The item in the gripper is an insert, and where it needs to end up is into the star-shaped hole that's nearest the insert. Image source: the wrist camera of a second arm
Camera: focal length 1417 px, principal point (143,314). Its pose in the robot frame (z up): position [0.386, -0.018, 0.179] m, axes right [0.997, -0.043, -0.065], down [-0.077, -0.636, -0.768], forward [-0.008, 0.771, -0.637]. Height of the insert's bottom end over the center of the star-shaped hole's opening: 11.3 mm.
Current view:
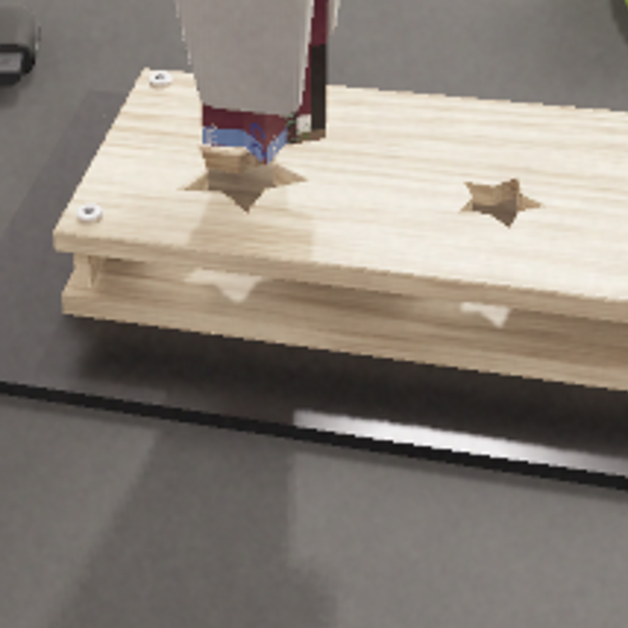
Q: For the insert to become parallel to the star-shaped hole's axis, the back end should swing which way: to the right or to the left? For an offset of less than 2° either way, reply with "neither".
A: neither
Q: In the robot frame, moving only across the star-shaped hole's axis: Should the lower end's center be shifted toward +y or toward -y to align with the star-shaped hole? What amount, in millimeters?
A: +y, 4 mm
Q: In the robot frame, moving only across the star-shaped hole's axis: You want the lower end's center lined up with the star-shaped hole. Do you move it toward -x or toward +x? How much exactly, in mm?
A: -x, 4 mm
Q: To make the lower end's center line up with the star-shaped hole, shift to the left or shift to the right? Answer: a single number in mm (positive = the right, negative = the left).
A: -4
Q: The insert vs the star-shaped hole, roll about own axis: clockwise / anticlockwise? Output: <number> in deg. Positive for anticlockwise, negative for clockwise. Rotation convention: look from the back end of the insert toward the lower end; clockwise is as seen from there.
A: -3
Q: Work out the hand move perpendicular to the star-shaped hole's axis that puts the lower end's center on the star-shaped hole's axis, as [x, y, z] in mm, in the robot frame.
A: [-3.9, 4.3, 0.0]
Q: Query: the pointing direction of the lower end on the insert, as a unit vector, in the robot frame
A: [0.00, -0.02, -1.00]
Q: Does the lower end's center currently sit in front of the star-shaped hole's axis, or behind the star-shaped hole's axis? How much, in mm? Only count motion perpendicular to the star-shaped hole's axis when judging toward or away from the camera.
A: in front, 4 mm
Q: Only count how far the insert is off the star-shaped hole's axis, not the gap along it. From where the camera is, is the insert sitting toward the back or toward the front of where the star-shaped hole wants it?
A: front
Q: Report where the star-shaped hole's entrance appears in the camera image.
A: (241,173)
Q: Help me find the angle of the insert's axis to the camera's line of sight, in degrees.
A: 59°
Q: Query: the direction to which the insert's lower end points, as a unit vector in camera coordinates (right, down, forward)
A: [0.07, 0.78, 0.62]
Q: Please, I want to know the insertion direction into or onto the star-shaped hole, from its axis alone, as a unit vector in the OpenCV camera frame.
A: [0.06, 0.77, 0.64]
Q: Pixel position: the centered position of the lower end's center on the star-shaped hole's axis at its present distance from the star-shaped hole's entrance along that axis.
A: (240,123)
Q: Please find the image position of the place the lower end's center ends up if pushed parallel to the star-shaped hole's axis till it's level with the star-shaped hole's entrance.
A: (264,183)
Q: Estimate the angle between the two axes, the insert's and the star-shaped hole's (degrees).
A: 1°
